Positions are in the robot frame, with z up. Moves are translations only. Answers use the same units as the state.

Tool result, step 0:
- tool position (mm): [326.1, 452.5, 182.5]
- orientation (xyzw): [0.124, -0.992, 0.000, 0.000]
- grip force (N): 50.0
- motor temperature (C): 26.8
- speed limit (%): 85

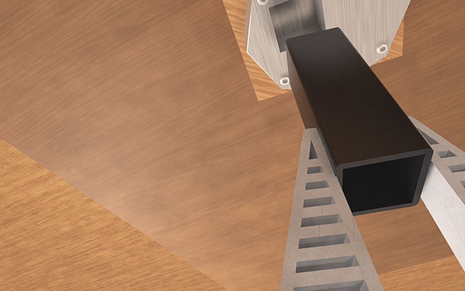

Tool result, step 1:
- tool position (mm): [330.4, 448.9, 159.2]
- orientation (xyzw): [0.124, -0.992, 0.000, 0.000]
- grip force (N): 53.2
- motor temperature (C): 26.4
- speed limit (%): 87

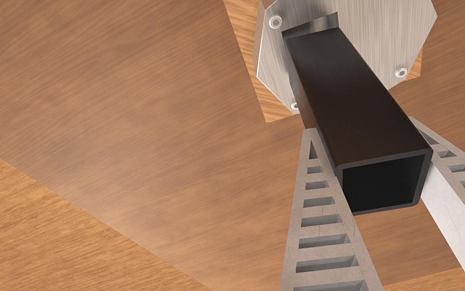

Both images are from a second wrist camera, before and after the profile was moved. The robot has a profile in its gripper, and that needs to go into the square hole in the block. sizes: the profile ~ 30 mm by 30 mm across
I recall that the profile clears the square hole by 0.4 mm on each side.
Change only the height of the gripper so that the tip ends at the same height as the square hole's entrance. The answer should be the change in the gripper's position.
[0.0, 0.0, -6.3]
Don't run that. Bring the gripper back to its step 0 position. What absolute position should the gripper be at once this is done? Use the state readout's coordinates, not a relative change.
[326.1, 452.5, 182.5]
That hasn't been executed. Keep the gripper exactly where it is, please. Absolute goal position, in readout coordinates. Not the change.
[330.4, 448.9, 159.2]
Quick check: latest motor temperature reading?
26.4 C
